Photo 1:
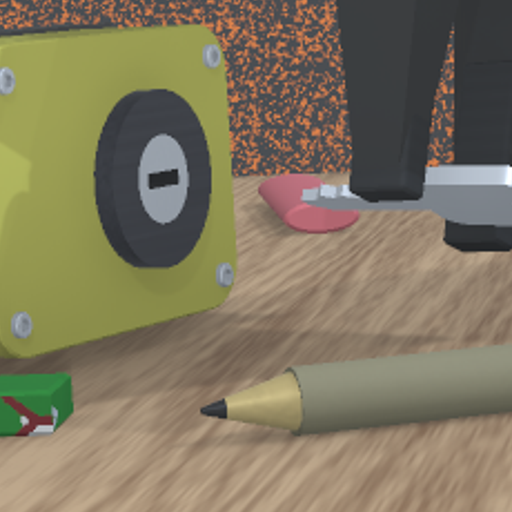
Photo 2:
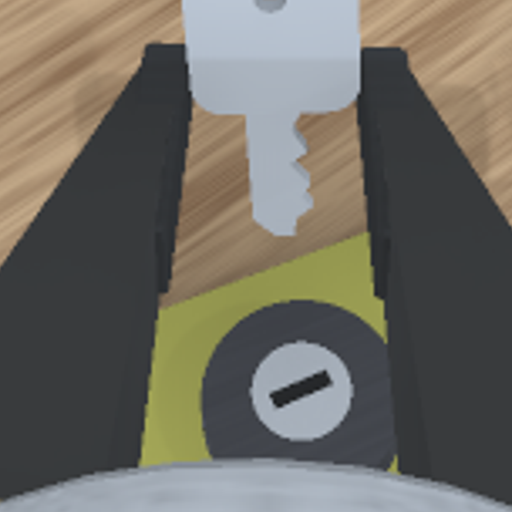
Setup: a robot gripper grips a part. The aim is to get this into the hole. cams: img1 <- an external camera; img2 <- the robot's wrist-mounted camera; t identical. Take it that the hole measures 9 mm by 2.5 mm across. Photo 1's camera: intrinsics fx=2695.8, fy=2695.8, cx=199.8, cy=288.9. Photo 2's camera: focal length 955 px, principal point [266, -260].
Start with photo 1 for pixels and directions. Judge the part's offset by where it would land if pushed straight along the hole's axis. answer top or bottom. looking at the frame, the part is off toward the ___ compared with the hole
bottom
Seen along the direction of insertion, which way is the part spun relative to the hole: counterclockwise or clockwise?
It's spun clockwise.
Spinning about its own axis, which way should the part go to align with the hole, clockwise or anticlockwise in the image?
It should go anticlockwise.
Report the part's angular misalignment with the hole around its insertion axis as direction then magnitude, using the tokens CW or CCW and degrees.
CW 23
